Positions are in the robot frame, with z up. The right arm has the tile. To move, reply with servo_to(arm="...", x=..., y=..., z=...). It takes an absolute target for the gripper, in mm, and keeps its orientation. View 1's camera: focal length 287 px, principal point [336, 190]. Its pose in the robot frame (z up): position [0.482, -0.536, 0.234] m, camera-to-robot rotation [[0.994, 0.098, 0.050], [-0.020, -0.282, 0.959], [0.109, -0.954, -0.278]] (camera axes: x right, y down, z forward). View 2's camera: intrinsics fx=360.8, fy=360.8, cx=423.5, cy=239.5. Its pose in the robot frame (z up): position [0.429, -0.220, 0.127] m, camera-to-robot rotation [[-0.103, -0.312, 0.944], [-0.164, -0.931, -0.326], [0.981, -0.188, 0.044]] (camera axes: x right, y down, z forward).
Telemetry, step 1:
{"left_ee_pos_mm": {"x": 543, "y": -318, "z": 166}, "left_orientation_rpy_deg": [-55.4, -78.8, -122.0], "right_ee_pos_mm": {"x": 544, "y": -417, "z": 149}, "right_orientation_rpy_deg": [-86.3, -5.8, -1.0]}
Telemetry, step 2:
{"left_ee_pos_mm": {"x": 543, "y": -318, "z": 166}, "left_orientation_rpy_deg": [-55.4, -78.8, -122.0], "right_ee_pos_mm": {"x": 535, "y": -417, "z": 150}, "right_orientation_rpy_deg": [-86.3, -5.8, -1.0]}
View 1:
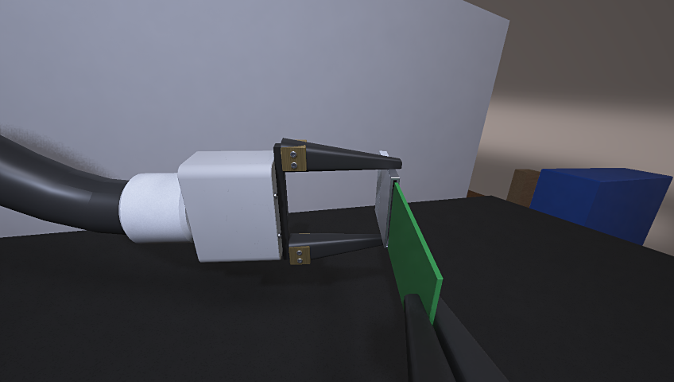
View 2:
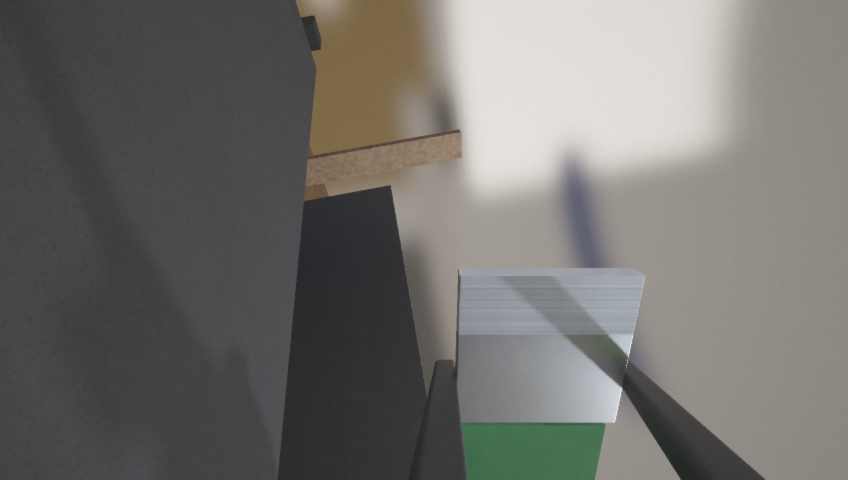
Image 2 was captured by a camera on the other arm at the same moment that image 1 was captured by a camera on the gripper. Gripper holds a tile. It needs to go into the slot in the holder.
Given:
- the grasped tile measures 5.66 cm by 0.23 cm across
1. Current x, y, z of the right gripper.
{"x": 535, "y": -417, "z": 150}

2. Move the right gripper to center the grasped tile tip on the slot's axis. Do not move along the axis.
servo_to(arm="right", x=535, y=-417, z=150)
